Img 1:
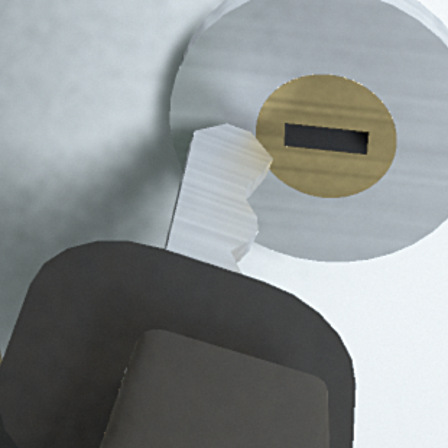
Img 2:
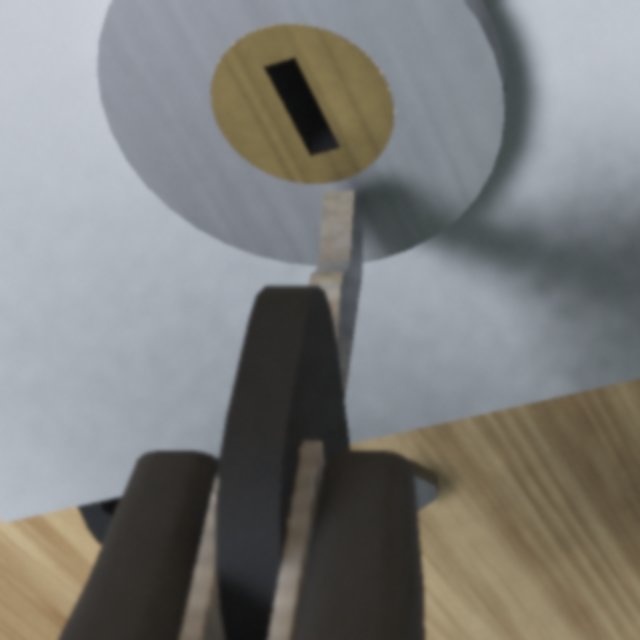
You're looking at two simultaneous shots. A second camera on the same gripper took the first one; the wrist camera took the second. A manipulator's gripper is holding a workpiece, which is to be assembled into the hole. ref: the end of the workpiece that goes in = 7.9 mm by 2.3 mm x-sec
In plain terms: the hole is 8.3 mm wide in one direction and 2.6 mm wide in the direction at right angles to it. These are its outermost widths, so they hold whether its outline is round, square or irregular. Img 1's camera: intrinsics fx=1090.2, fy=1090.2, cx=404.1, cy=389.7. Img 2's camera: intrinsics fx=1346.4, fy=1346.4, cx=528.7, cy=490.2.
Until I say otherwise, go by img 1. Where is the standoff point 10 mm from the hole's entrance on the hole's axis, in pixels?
(317, 197)
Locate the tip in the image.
(235, 137)
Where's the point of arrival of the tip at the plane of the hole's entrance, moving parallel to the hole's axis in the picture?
(237, 129)
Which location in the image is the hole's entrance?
(326, 138)
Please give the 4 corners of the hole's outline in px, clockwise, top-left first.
(284, 122), (369, 131), (367, 154), (284, 145)
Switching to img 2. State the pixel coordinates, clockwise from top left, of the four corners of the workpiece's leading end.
(331, 196), (360, 196), (363, 221), (334, 221)
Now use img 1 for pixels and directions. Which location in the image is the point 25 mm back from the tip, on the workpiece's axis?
(202, 310)
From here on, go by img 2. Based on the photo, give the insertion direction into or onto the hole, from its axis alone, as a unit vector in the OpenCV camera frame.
[0.01, -0.75, 0.66]
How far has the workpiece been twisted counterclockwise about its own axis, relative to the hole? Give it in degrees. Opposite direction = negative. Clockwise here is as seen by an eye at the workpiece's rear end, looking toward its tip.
-18
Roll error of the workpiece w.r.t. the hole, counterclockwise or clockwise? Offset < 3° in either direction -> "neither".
clockwise
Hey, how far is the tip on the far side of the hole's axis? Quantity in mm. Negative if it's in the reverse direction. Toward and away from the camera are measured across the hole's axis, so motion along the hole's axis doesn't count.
7.3
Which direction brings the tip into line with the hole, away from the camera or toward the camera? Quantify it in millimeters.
toward, 7.3 mm
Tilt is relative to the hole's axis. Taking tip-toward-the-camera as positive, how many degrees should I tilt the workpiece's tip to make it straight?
2 degrees
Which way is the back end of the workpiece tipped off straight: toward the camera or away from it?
The back end is tipped toward the camera.
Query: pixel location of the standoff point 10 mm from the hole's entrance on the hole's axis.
(286, 186)
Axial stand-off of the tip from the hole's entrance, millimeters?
1.5 mm
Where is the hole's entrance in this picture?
(303, 107)
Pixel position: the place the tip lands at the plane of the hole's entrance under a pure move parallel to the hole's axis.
(349, 198)
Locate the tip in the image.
(347, 209)
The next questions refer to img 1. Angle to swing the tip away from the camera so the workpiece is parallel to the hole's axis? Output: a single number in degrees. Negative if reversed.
1
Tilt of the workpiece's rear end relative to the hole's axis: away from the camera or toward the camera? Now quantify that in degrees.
away, 1°
